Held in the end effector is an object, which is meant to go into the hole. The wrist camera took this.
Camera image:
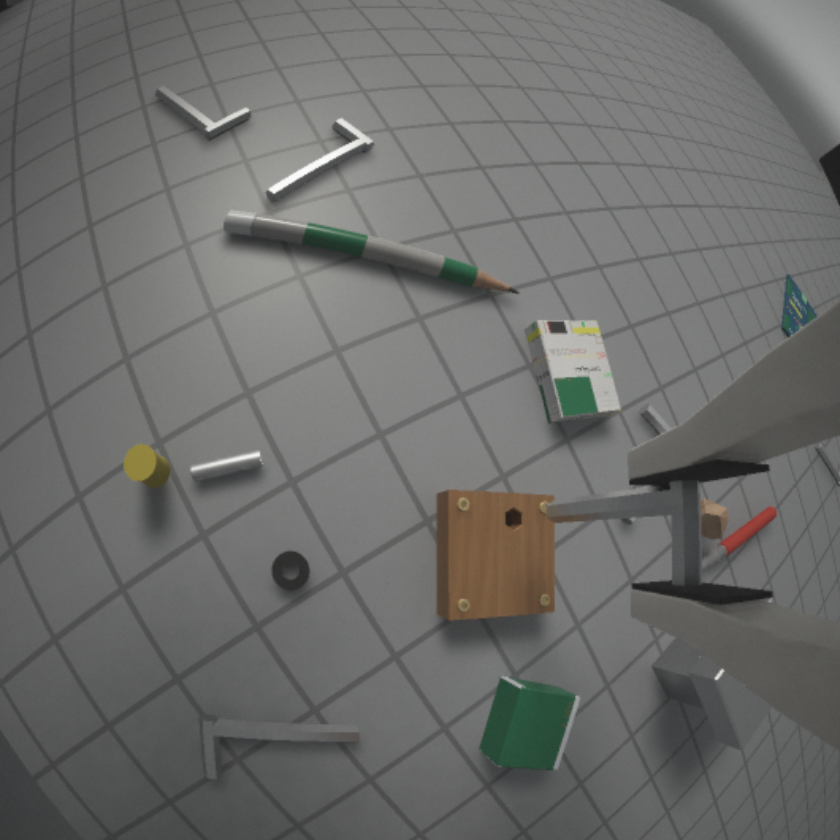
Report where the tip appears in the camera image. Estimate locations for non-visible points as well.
(553, 511)

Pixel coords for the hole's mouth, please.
(514, 519)

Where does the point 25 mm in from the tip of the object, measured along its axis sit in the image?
(598, 507)

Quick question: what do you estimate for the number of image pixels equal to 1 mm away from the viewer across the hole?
2.2

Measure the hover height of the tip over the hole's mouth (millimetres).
28.0

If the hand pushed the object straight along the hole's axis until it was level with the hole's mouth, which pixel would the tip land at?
(514, 516)
